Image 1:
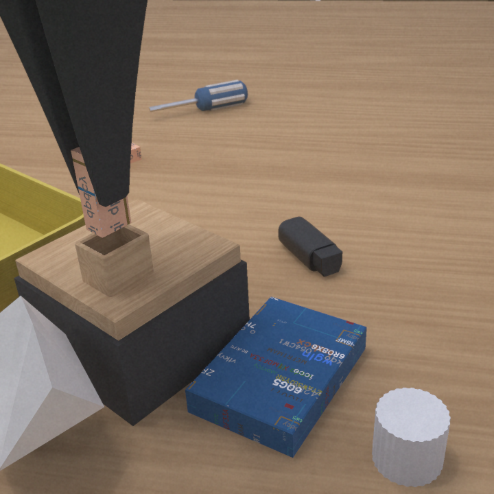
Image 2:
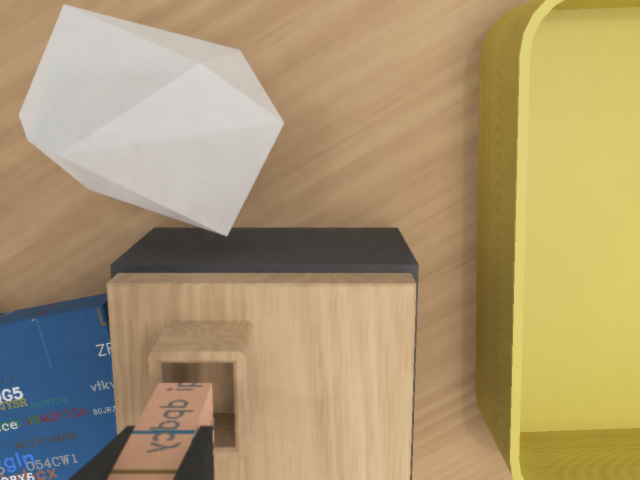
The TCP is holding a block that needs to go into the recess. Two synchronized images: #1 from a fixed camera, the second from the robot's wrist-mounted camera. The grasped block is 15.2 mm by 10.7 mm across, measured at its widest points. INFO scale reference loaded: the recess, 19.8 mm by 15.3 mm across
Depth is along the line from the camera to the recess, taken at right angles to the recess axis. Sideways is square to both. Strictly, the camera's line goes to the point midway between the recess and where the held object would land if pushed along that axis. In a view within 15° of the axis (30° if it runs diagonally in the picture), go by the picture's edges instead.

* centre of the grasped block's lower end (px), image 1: (109,226)
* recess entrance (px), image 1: (111,238)
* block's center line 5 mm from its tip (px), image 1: (107,216)
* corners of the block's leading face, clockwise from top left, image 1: (86,229), (115,215), (131,223), (102,238)
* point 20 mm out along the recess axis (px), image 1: (104,196)
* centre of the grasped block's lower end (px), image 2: (187,417)
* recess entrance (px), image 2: (198,407)
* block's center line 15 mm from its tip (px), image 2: (171,457)
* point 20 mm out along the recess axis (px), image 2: (179,457)
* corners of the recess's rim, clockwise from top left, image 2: (160,363), (232,363), (235,449), (164,449)
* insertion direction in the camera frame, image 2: [0.00, -0.21, 0.98]
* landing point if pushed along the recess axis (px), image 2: (192,402)
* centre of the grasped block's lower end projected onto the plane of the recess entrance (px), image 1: (111,239)

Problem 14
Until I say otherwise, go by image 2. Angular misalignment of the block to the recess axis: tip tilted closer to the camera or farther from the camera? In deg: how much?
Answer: 0 degrees

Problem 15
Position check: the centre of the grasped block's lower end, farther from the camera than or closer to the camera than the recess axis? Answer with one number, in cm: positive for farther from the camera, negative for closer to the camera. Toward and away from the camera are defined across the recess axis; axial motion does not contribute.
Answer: -0.06

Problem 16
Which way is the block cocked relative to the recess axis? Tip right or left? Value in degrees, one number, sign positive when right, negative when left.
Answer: 0

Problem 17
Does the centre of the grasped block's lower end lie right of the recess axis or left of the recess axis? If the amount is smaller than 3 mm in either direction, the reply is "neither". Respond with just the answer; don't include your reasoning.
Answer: neither

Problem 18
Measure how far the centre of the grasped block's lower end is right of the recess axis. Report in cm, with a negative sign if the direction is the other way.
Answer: -0.14

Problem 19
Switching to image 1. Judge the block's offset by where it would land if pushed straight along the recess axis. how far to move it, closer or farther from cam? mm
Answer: farther, 1.5 mm

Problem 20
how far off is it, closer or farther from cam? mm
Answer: closer, 1.5 mm
